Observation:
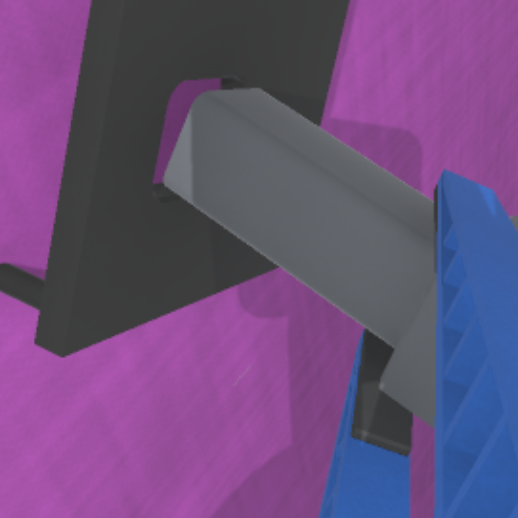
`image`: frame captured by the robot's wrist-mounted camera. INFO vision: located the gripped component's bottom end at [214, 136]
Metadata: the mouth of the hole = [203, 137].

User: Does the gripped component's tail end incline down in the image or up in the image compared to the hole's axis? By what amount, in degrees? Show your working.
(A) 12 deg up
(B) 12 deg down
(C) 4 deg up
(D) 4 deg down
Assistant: Tip at [214, 136]
30 mm back along its center line: [341, 222]
If it were straight, that would be at [355, 190]
The difference has a component of 34.4 px down in the image
At about 5.77 px/mm, that's 34.4 / 5.77 = 6.0 mm
Its tail end leans asin(6.0 / 30) = 12° that way, so its tip points up in the image
=> B
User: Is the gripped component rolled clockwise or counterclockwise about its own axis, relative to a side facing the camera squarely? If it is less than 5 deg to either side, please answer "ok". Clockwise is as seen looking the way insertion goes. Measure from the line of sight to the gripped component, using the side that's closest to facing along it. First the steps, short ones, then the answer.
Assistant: Across its tip, its midline runs from [196, 181] to [233, 89]
Square to the camera, that would run from [182, 179] to [246, 93]
So it's rolled about 26° counterclockwise
=> Counterclockwise
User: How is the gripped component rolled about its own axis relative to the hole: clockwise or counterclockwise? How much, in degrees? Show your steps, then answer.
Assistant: Across its tip, its midline runs from [196, 181] to [233, 89]
Matched to the hole, that would run from [196, 181] to [233, 89]
So it's rolled about 0°
=> 0 deg
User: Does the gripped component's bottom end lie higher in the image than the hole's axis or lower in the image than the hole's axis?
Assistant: Higher
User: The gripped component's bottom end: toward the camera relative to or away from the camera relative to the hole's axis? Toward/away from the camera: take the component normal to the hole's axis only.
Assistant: Toward
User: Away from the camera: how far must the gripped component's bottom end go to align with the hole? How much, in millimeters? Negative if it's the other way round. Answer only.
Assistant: 2.7
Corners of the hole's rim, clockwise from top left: [174, 82], [251, 77], [228, 183], [151, 202]
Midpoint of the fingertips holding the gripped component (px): [423, 267]
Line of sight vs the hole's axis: 56 deg
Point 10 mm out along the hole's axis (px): [247, 154]
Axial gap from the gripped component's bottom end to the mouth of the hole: 3.8 mm
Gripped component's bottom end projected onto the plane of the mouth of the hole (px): [197, 129]
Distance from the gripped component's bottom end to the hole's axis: 2.8 mm
